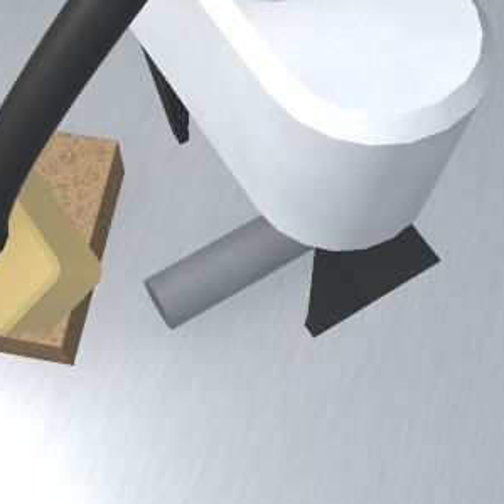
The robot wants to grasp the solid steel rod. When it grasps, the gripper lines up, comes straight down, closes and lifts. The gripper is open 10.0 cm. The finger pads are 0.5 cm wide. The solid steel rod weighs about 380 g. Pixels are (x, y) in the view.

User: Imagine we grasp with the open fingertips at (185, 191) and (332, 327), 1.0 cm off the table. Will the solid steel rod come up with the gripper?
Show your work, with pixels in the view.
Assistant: Way in: clear.
The fingers overlap it by 1.6 cm from their tips.
Width at the pads: 2.8 cm
Once gripped, the pads press on it about 15° from head-on.
Weight: about 380 g
Center of mass: (236, 260), 0.9 cm horizontally from the middle of where it's gripped
The pads can hold that.
Answer: Yes.
